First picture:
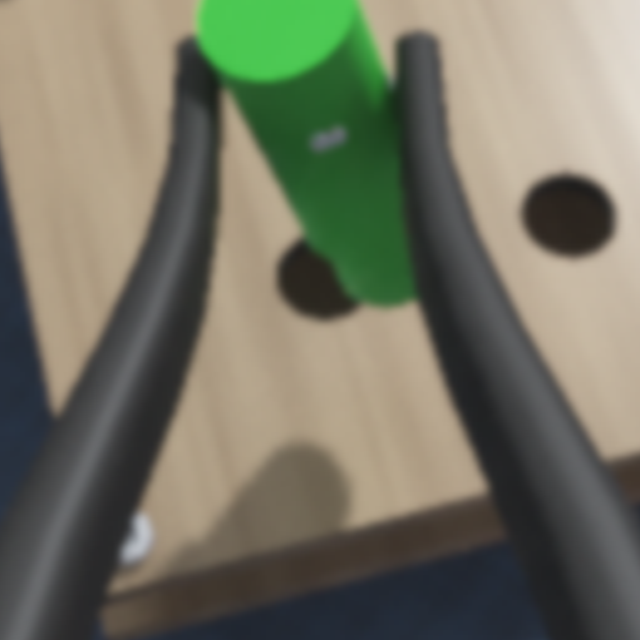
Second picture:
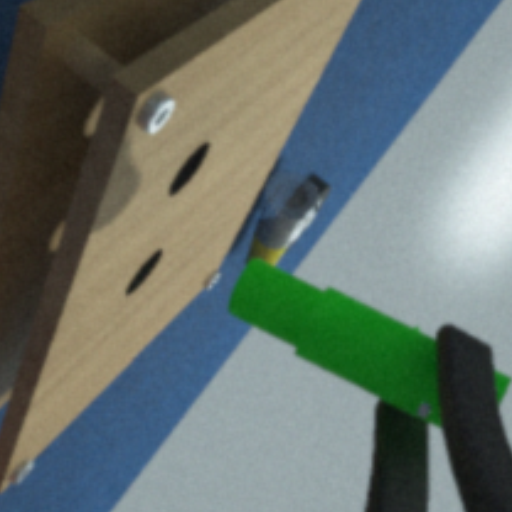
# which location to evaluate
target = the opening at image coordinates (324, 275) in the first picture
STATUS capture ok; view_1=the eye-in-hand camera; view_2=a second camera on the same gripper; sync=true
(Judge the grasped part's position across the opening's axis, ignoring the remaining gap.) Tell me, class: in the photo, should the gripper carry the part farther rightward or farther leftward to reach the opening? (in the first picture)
It should carry it farther leftward.
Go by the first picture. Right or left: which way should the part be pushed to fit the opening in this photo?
It should be pushed to the left.
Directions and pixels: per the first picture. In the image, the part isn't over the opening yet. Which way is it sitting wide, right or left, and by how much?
Right, 8.2 mm
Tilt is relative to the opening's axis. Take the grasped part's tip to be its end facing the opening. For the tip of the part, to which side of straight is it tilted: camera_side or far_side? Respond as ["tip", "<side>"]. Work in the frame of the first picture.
["tip", "far_side"]
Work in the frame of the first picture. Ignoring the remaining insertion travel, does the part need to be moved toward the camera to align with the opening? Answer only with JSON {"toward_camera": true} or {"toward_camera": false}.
{"toward_camera": false}
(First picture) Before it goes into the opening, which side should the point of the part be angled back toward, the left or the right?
It should be angled back toward the left.
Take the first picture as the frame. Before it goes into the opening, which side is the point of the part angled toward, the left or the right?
It's angled toward the right.
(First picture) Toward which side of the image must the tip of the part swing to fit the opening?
Left
